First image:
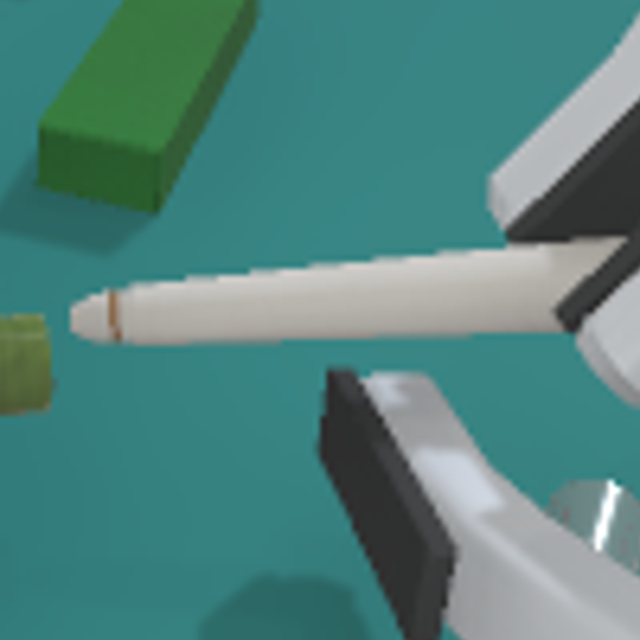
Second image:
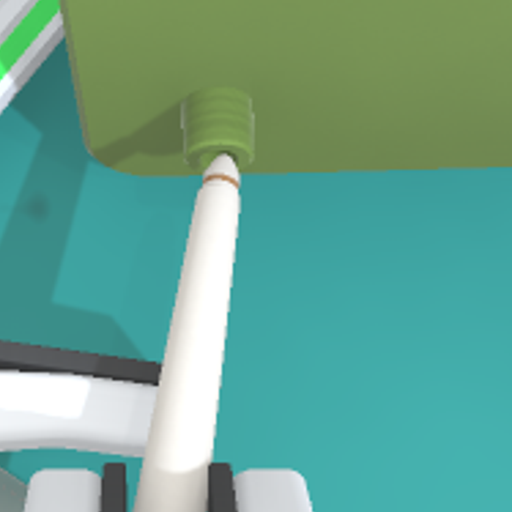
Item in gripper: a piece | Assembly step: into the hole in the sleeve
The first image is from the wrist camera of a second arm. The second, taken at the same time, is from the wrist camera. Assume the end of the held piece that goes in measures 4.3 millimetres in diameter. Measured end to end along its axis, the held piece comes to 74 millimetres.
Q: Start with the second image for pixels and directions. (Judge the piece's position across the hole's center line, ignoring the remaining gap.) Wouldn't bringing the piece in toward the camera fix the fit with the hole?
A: No
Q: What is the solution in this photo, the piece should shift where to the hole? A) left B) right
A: A
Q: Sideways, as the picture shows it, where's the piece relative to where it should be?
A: Too far right
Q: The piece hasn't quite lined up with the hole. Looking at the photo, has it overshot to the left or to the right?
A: It has overshot to the right.
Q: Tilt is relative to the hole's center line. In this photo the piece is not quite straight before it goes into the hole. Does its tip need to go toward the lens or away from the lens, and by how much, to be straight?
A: Toward the lens, 7.6°
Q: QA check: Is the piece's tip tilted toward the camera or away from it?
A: The tip is tilted 7.6° away from the camera.
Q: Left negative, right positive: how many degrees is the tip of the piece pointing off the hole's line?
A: 9.0°
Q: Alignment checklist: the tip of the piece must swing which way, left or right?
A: left
